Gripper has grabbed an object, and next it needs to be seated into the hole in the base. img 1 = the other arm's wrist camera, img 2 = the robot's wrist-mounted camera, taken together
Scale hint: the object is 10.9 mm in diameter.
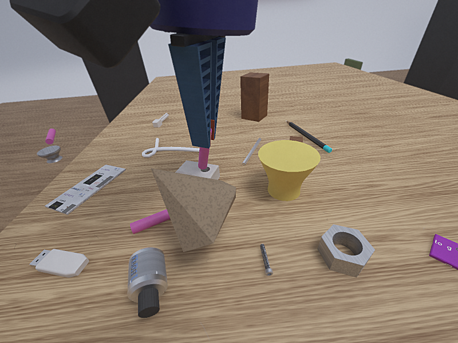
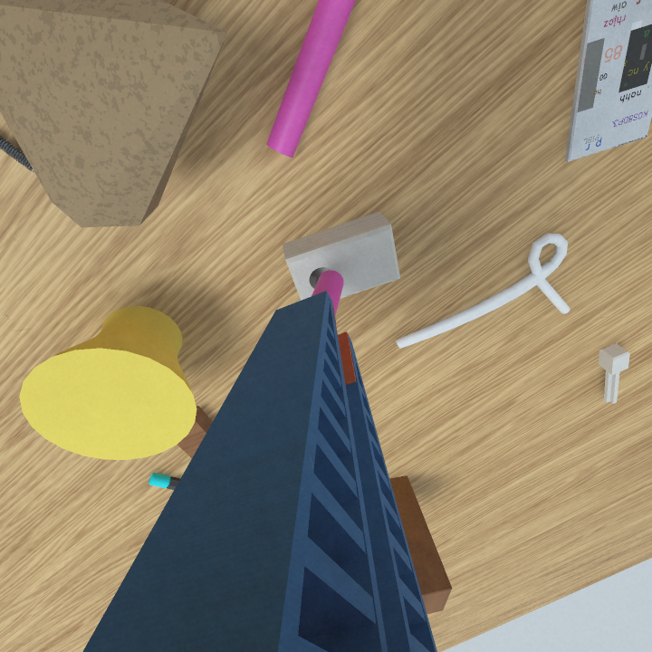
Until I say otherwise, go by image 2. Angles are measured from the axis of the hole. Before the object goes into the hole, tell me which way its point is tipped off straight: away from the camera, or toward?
Away

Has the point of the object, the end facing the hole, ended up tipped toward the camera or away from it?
Away from it

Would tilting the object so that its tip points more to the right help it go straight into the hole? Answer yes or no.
no

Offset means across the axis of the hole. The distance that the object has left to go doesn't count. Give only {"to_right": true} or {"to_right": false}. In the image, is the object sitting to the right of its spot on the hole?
{"to_right": true}
